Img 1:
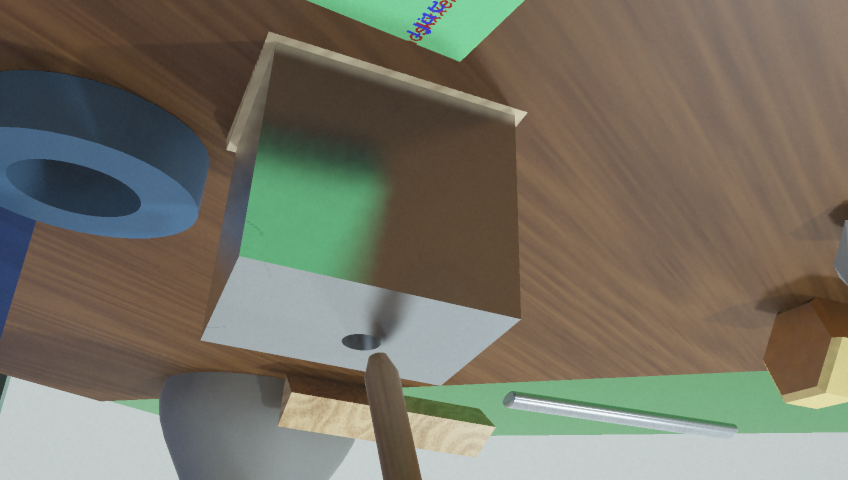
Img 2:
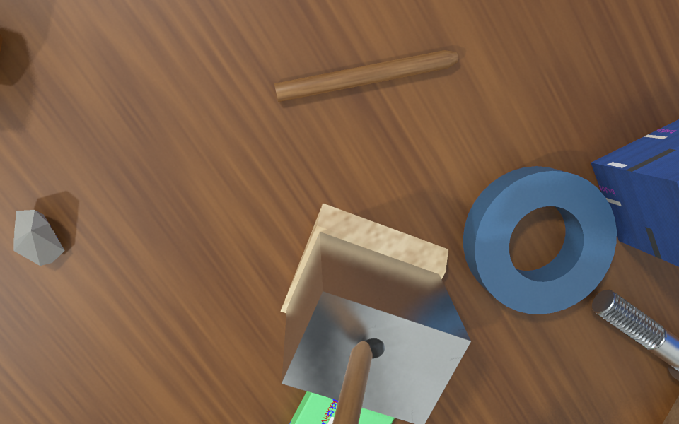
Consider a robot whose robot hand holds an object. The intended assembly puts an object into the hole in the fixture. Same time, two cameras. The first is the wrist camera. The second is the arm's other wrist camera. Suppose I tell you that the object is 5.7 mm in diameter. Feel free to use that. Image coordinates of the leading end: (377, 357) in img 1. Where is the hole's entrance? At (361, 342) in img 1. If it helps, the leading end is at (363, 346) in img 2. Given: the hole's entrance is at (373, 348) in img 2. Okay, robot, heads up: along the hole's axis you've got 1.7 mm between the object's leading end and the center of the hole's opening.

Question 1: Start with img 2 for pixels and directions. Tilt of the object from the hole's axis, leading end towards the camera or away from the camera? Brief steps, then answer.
Leading end at (363, 346)
20 mm back along its center line: (350, 401)
If it were straight, that would be at (371, 395)
The difference has a component of 4.2 px away from the camera
At about 3.52 px/mm, that's 4.2 / 3.52 = 1.2 mm
Its rear end leans asin(1.2 / 20) = 3° that way, so its leading end points towards the camera
So: Towards

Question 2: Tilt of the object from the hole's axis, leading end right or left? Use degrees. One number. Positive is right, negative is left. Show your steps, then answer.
Leading end at (363, 346)
20 mm back along its center line: (350, 401)
If it were straight, that would be at (371, 395)
The difference has a component of 21.8 px left
At about 4.31 px/mm, that's 21.8 / 4.31 = 5.1 mm
Its rear end leans asin(5.1 / 20) = 15° that way, so its leading end points right
So: 15

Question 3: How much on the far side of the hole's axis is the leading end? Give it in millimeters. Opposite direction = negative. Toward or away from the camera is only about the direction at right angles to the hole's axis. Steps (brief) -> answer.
Img 2: leading end at (363, 346), hole at (373, 348)
Img 1: leading end at (377, 357), hole at (361, 342)
Let g be the gap along the axis, d the offset away from img 2's camera, and s the offset to the right in img 2
s ≈ -2.3 mm
In img 2 it looks -1.1 mm out along the axis: 0.57 g + 0.82 d + 0.01 s = -1.1
In img 1 it looks 2.2 mm out along the axis: 0.91 g - 0.4 d + 0.1 s = 2.2
Solving: g = 1.6 mm, d = -2.4 mm
So: -2.4
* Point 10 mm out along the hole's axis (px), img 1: (356, 401)
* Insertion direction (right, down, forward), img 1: [0.03, -0.85, 0.52]
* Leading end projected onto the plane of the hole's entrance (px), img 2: (363, 342)
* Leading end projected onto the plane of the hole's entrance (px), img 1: (378, 348)
